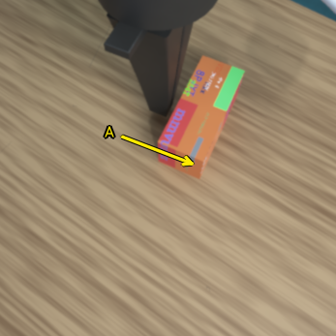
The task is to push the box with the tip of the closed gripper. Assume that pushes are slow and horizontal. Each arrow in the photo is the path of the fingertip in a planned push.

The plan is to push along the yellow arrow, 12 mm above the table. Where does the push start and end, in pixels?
From (122, 136) to (191, 163)

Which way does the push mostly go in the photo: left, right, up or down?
right

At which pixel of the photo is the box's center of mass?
(201, 116)

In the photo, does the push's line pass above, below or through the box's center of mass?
Below it

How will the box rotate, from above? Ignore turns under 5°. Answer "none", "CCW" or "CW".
CCW
